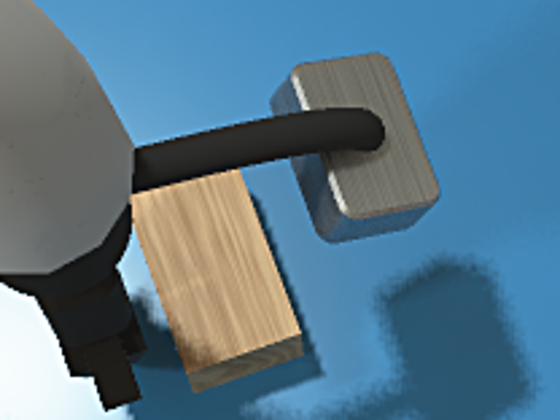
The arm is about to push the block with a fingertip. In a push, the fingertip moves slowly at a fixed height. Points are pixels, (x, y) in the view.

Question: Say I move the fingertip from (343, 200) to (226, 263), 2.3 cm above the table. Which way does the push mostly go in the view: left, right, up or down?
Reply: left

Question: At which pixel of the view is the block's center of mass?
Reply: (213, 275)

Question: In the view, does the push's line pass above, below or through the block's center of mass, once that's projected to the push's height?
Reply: Through it

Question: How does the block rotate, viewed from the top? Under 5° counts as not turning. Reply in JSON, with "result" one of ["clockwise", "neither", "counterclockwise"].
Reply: {"result": "neither"}
